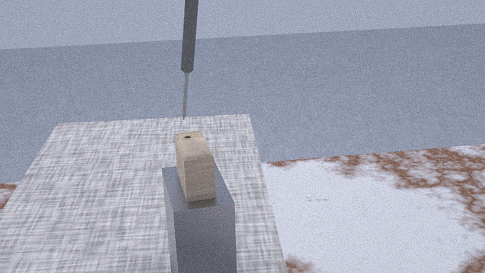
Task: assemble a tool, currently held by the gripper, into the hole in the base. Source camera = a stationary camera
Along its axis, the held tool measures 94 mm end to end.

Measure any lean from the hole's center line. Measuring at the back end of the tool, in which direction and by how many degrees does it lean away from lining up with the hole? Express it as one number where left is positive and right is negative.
-7°
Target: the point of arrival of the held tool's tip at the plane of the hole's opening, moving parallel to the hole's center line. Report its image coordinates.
[184, 136]
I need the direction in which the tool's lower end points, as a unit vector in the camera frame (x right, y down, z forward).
[-0.11, 0.88, 0.46]
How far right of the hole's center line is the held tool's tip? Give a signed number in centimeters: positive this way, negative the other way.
-0.20
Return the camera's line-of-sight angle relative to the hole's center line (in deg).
67
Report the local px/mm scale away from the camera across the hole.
0.6
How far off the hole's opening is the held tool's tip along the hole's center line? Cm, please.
1.19 cm
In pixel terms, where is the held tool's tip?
[183, 120]
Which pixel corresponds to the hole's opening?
[187, 136]
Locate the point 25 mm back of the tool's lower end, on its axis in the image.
[185, 86]
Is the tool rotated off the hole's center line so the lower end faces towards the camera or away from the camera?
away
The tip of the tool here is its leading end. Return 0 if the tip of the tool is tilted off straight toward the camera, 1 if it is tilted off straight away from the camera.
1
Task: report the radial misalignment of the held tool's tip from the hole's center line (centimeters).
0.25
